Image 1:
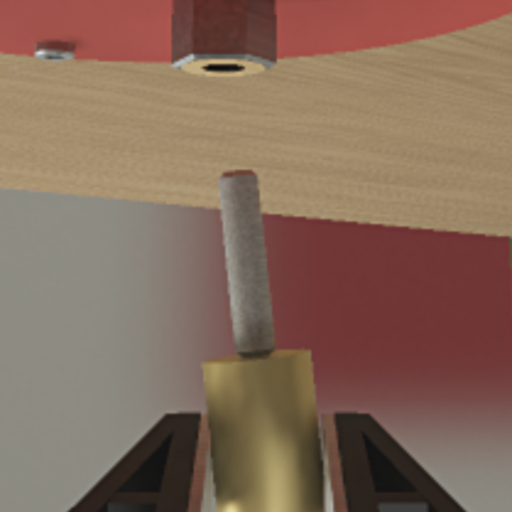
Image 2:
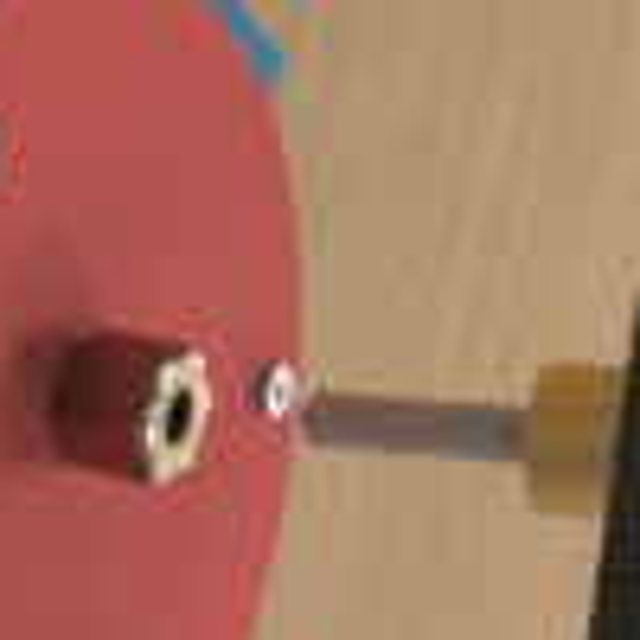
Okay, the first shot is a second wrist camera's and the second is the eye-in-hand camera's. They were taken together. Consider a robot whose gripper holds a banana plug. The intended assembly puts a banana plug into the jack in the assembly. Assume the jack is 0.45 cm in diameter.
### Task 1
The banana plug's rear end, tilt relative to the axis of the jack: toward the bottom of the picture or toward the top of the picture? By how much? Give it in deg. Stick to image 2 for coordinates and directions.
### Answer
Up, 7 degrees
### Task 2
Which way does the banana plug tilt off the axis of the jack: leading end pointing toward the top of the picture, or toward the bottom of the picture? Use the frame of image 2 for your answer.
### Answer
Down
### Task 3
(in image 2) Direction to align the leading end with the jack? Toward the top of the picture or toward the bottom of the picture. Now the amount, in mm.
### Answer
Down, 2.0 mm
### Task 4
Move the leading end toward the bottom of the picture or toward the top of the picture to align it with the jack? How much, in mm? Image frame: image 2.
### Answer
Down, 2.0 mm
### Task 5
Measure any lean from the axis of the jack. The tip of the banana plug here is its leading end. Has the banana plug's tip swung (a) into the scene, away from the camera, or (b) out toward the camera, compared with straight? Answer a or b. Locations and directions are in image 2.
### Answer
a
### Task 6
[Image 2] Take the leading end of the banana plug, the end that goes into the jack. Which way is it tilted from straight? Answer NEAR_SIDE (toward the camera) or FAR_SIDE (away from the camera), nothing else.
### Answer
FAR_SIDE
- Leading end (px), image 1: (237, 171)
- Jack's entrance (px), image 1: (223, 67)
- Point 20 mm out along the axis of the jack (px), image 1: (221, 268)
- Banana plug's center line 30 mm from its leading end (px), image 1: (269, 485)
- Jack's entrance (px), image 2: (178, 416)
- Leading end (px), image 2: (309, 418)
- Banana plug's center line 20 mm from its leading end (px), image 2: (576, 440)
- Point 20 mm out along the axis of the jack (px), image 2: (428, 474)
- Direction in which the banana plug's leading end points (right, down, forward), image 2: [-0.96, -0.09, 0.25]
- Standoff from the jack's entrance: 10.3 mm
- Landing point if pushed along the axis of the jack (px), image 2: (183, 390)
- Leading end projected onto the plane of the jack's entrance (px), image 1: (237, 70)
